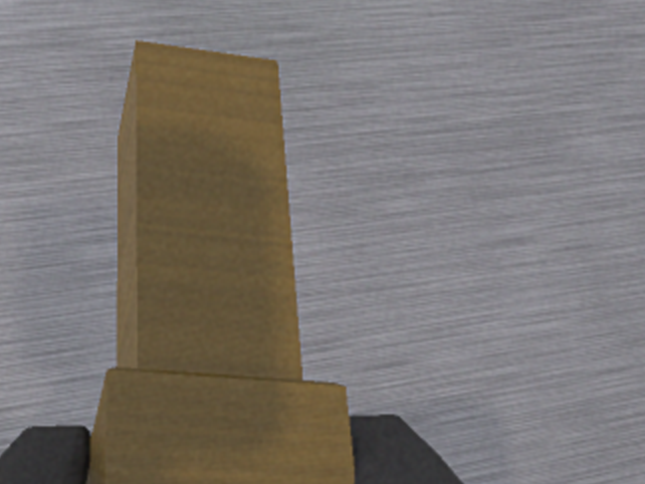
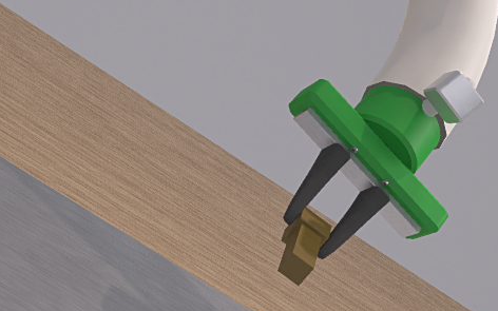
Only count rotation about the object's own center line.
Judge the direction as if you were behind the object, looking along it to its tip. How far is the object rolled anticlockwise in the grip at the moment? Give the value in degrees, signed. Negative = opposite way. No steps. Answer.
-12
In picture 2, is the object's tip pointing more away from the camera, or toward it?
toward
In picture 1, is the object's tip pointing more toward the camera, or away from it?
away
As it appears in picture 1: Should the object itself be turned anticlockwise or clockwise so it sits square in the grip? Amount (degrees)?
12° anticlockwise
